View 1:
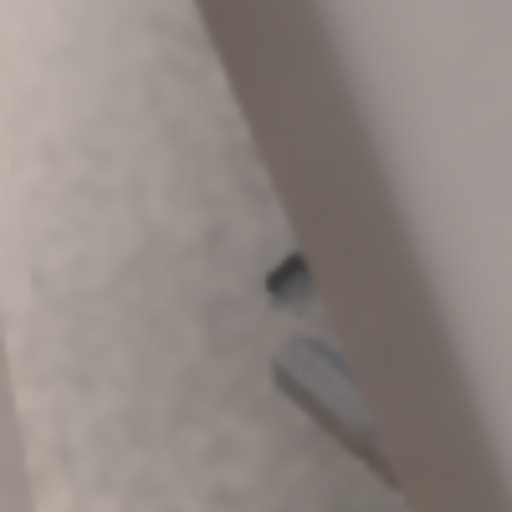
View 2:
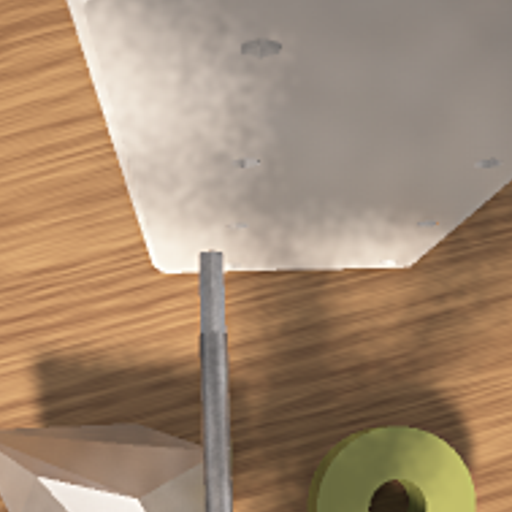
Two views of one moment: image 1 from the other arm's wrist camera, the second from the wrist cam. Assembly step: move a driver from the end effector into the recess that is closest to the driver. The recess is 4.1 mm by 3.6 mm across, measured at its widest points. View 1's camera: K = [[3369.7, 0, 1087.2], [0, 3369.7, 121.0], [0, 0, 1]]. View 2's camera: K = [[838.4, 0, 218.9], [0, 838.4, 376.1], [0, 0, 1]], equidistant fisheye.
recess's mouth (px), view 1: (297, 284)
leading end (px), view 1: (297, 361)
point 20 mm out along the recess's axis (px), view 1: (445, 408)
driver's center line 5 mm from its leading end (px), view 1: (334, 394)
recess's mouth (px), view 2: (245, 162)
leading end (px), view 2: (210, 253)
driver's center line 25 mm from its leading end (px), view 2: (217, 458)
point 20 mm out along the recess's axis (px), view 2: (252, 317)
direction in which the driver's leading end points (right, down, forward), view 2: [-0.03, -1.00, 0.07]
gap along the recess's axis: 12.1 mm
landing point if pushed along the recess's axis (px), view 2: (207, 160)
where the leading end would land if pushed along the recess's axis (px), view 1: (213, 287)
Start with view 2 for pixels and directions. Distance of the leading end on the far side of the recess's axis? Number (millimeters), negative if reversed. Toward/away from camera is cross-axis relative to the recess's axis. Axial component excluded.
-1.4
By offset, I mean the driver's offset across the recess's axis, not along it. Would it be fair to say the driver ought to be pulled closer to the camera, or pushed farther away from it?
pushed
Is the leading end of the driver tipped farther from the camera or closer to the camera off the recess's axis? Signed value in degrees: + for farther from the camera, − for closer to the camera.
0
